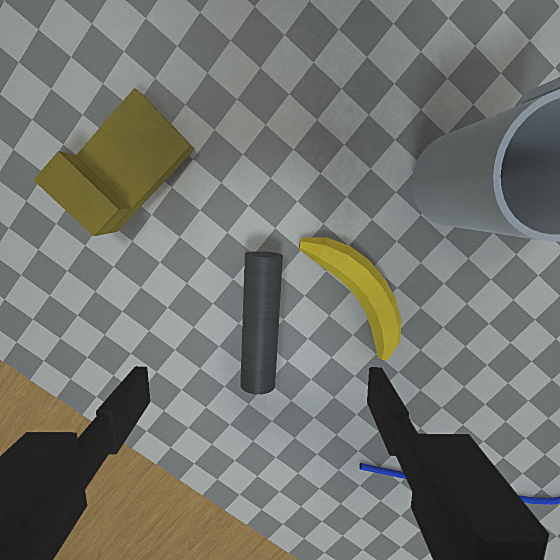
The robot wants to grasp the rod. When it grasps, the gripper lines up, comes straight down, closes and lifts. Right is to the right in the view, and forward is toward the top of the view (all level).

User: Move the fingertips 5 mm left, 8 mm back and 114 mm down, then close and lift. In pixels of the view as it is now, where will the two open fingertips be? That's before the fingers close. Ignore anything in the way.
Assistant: [196, 320] and [325, 320]

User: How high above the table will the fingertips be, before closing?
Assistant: 12 mm

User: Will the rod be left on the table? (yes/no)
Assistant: no

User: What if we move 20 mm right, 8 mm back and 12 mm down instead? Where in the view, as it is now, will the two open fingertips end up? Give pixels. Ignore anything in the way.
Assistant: [198, 386] and [399, 387]

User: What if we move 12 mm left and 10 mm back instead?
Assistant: [125, 403] and [340, 404]

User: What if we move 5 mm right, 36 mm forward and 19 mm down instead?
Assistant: [167, 300] and [372, 301]
